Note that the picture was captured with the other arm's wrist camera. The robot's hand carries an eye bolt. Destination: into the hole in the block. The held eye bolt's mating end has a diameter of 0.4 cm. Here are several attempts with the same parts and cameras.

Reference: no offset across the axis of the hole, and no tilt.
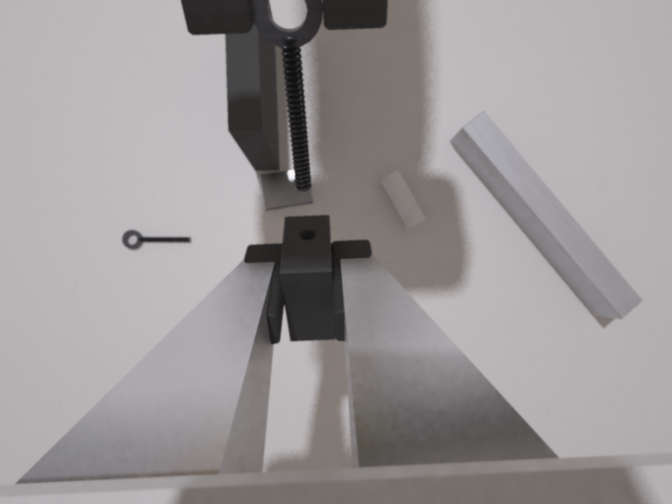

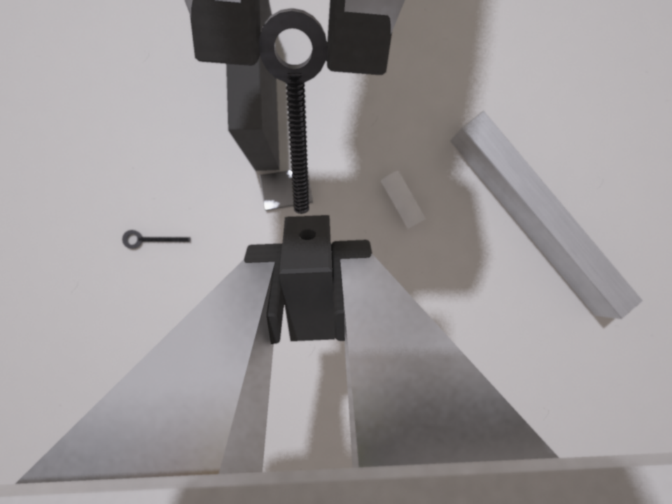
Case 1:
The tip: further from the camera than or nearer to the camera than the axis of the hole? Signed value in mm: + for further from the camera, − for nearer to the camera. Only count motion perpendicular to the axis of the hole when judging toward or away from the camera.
-0.4
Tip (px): (301, 209)
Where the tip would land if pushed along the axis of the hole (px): (304, 235)
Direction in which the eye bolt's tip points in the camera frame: [-0.02, 0.74, 0.67]

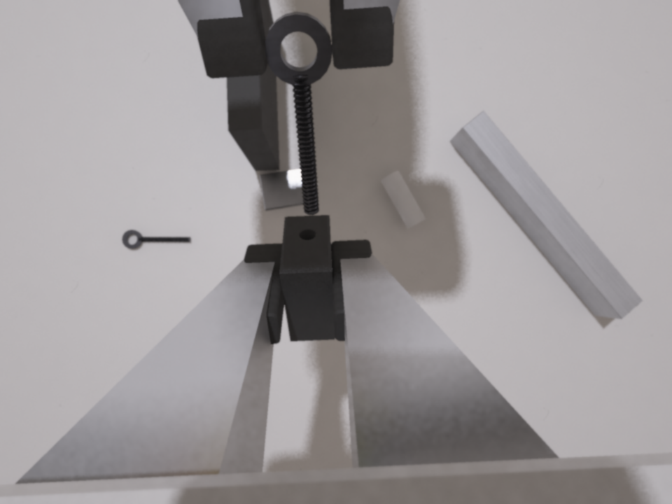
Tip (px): (311, 211)
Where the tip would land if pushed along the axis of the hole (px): (313, 233)
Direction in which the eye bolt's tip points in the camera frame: [0.03, 0.75, 0.66]

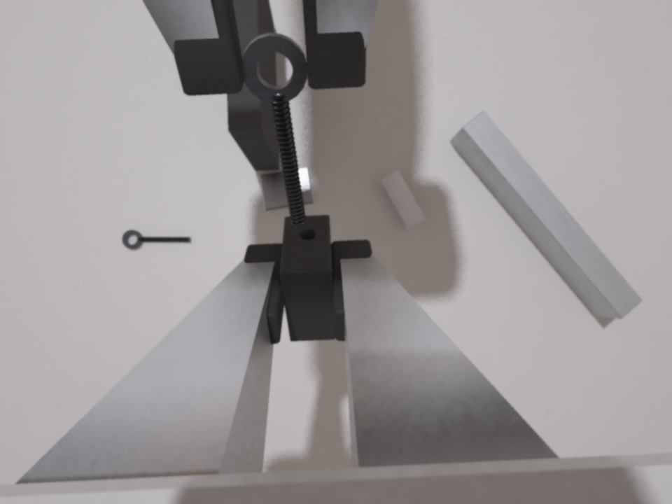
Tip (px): (298, 222)
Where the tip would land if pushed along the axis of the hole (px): (300, 234)
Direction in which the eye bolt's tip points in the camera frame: [0.07, 0.75, 0.65]

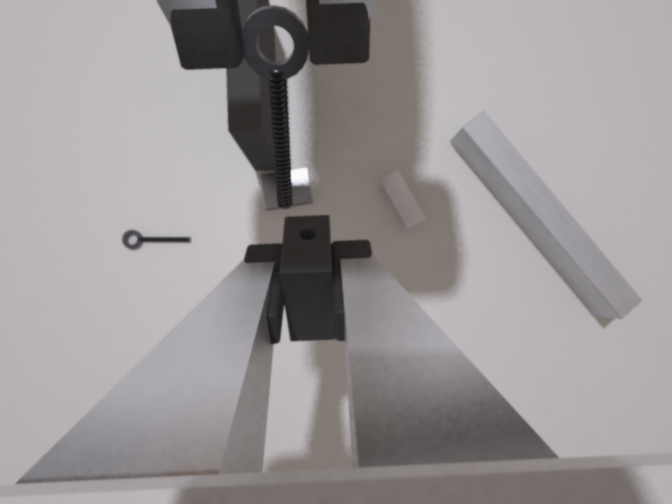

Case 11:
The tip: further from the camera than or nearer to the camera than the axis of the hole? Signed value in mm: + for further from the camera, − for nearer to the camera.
1.9
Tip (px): (285, 204)
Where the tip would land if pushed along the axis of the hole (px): (288, 231)
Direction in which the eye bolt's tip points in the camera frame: [-0.03, 0.73, 0.68]

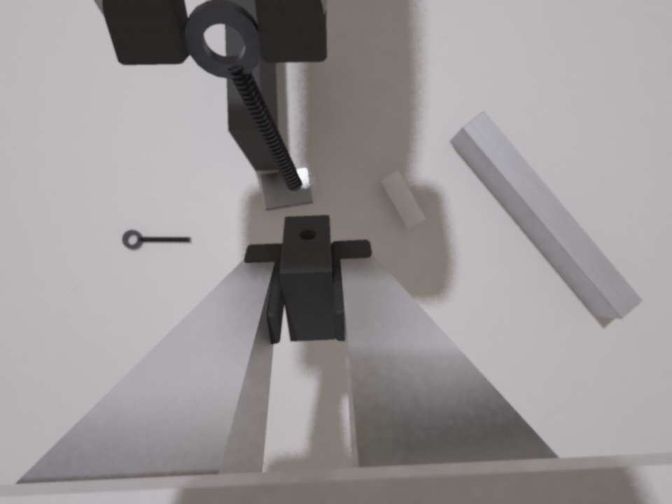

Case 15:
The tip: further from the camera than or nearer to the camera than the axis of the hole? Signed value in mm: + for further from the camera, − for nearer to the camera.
2.4
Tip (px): (295, 185)
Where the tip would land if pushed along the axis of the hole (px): (299, 229)
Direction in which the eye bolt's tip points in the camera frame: [0.24, 0.53, 0.81]
